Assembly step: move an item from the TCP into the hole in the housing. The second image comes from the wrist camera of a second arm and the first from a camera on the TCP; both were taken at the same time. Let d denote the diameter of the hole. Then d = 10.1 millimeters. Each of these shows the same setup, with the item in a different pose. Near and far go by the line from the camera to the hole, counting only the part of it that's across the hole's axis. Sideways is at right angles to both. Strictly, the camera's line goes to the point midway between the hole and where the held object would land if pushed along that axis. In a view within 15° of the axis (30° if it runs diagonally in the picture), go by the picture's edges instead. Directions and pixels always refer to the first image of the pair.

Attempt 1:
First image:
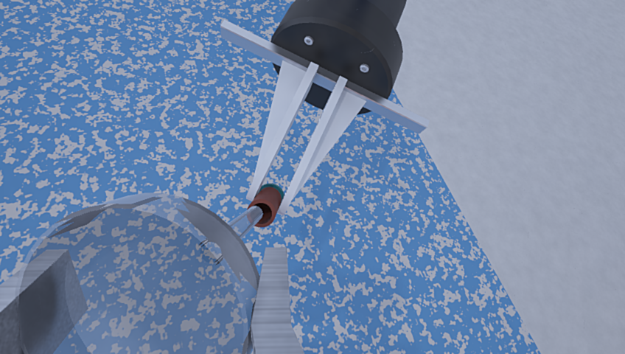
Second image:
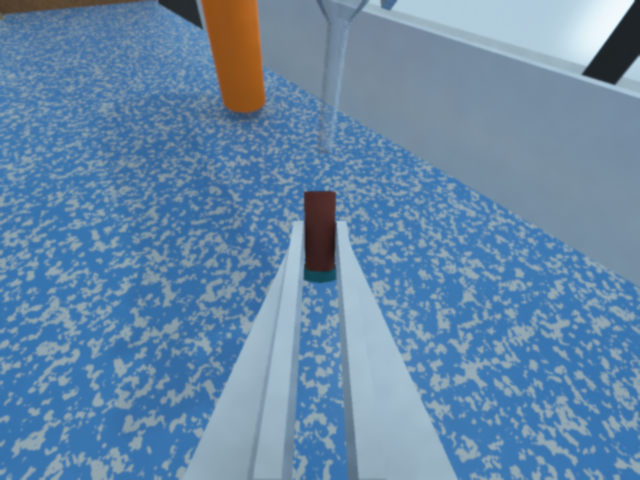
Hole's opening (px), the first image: (261, 213)

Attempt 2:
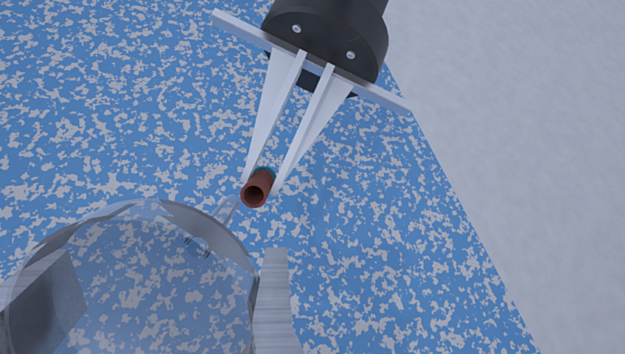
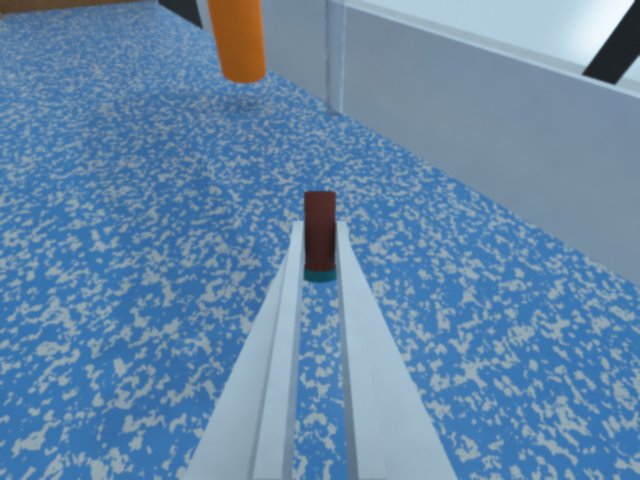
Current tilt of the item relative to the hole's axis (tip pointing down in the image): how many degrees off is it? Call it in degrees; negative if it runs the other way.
0
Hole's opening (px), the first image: (253, 195)

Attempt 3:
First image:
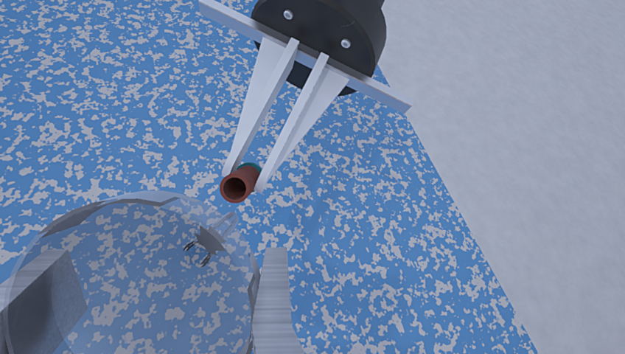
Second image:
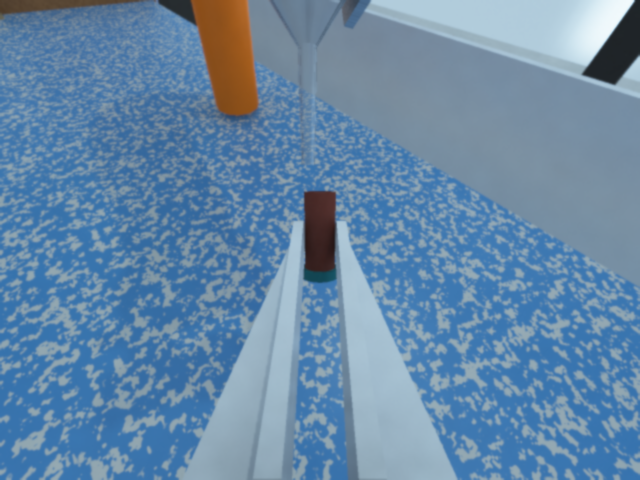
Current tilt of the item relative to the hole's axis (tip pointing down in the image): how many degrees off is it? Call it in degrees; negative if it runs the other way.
+3
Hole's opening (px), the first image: (234, 188)

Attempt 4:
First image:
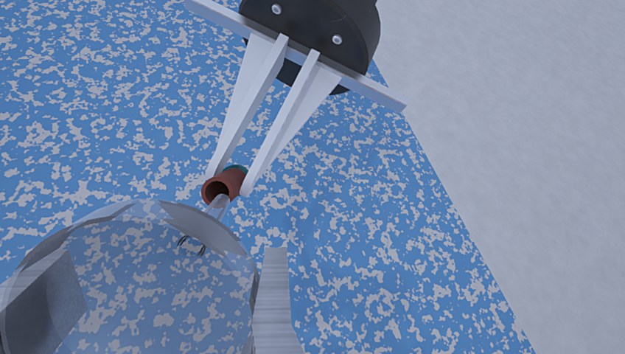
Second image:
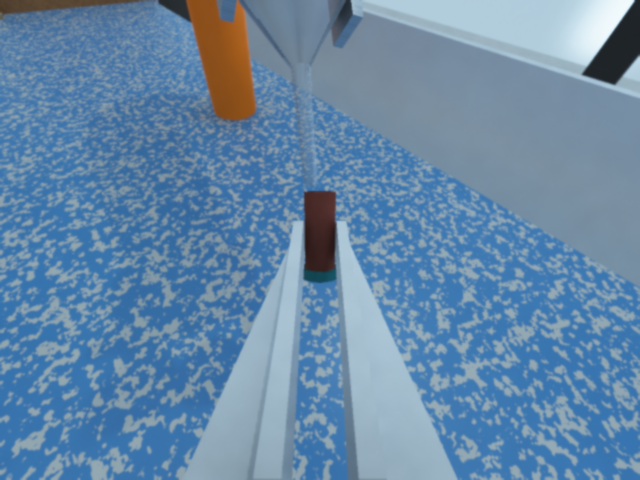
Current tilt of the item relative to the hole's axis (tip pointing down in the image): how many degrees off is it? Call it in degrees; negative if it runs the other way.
-4
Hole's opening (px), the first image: (217, 192)

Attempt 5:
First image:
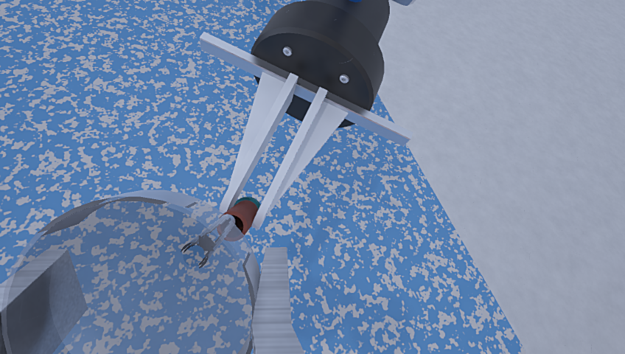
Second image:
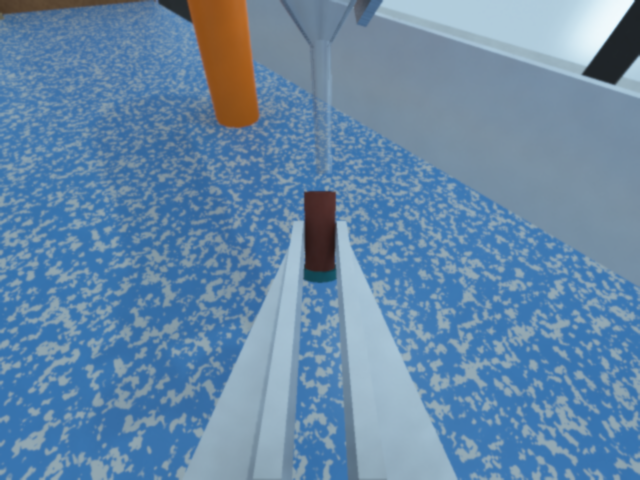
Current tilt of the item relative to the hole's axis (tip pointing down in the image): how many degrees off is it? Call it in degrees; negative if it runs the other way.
0
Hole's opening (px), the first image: (231, 226)
